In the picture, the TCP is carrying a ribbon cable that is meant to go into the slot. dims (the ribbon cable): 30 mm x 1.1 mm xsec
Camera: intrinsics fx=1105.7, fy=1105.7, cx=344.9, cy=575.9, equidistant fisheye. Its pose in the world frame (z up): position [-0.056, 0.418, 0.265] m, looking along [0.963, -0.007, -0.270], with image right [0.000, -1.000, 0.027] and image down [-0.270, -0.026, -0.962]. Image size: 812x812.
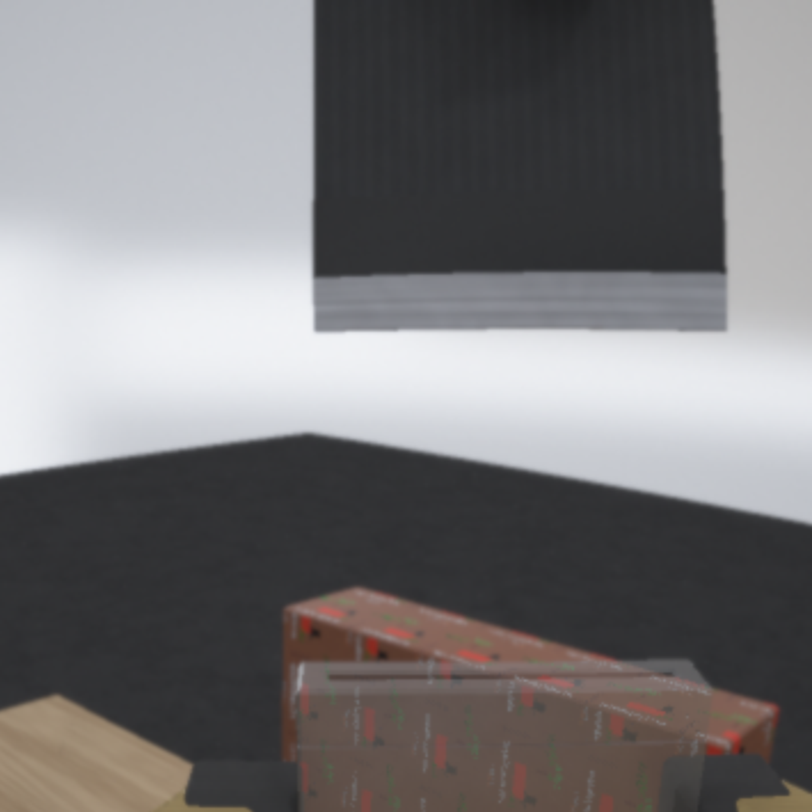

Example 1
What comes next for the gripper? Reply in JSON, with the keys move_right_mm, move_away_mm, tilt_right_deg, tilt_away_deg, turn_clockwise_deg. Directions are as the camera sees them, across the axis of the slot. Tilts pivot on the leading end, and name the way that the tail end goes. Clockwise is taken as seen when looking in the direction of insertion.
{"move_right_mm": 0.1, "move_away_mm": 10.0, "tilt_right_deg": 1, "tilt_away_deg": -8, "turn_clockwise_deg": -16}
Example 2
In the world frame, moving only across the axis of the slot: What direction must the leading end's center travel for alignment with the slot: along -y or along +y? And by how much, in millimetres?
1.6 mm -y
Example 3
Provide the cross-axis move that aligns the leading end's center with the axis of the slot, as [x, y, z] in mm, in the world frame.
[9.8, -1.6, 0.1]
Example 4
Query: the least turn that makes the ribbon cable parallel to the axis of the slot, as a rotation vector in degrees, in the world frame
[0, -8, 0]
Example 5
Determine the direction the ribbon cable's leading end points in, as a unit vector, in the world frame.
[-0.13, -0.03, -0.99]
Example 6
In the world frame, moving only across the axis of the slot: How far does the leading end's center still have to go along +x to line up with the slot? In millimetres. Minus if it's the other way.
9.8
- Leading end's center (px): (516, 329)
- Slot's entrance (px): (505, 674)
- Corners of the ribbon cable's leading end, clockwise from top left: (315, 331), (724, 330), (723, 332), (319, 332)
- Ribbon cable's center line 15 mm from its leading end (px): (513, 126)
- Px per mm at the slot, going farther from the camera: 4.2
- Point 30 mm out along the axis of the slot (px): (517, 321)
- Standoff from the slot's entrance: 29.9 mm
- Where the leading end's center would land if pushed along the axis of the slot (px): (501, 720)
